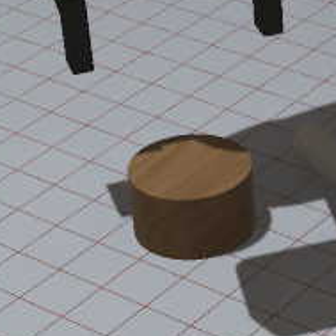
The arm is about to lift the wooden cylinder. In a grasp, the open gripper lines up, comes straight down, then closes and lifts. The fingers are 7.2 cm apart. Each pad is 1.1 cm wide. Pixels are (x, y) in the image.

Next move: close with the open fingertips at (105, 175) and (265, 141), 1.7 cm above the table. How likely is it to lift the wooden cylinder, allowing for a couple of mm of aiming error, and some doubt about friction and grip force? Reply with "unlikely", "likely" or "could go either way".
unlikely
